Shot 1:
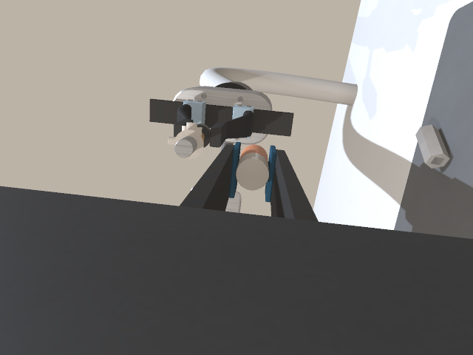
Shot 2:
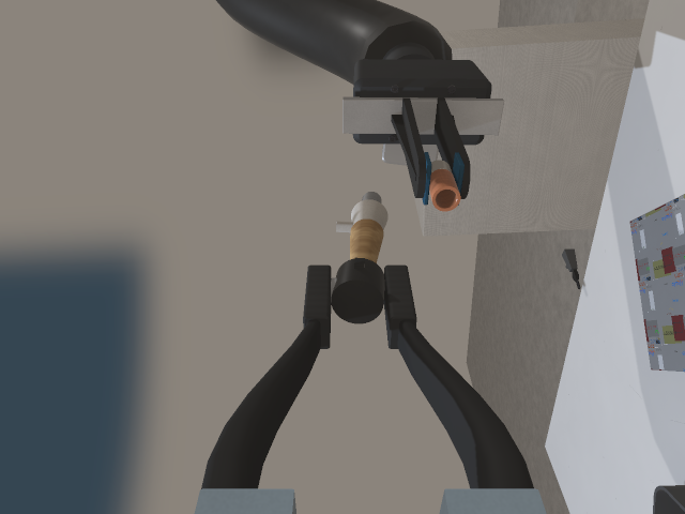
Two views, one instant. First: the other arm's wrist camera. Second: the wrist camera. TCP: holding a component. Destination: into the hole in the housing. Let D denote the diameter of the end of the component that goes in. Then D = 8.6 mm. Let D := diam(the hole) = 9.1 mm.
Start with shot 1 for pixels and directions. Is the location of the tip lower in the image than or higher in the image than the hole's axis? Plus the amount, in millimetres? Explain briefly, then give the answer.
Tip at [183, 148], hole at [254, 158]
Gap along the axis ≈ 0.6 mm
Pushed straight in, it lands at [183, 148]
Its miss has a component of 8.1 px toward the top of the picture
Scale that way ≈ 2.16 px/mm
Offset = 8.1 / 2.16 = 3.7 mm
Answer: higher, 3.7 mm

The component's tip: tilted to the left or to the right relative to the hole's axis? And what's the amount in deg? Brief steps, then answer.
Tip at [183, 148]
50 mm back along its center line: [195, 139]
If it were straight, that would be at [202, 133]
The difference has a component of 6.7 px to the left
At about 1.64 px/mm, that's 6.7 / 1.64 = 4.1 mm
Its back end leans asin(4.1 / 50) = 5° that way, so its tip points to the right
Answer: right, 5°

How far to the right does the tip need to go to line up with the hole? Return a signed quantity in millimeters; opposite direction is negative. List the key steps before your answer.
Tip at [183, 148], hole at [254, 158]
Gap along the axis ≈ 0.6 mm
Pushed straight in, it lands at [183, 148]
Its miss has a component of 70.4 px to the left
Scale that way ≈ 2.18 px/mm
Offset = 70.4 / 2.18 = 32.3 mm
Answer: 32.3

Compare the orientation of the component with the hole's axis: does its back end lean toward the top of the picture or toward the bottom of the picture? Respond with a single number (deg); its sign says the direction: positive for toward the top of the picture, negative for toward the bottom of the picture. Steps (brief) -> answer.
Tip at [183, 148]
50 mm back along its center line: [195, 139]
If it were straight, that would be at [202, 133]
The difference has a component of 5.6 px toward the bottom of the picture
At about 1.65 px/mm, that's 5.6 / 1.65 = 3.4 mm
Its back end leans asin(3.4 / 50) = 4° that way, so its tip points toward the top of the picture
Answer: -4
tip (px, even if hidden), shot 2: [371, 200]
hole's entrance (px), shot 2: [446, 199]
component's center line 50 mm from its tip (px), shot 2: [364, 255]
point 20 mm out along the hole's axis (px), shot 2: [453, 221]
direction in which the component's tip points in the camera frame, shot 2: [0.11, -0.48, 0.87]
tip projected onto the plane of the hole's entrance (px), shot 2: [371, 199]
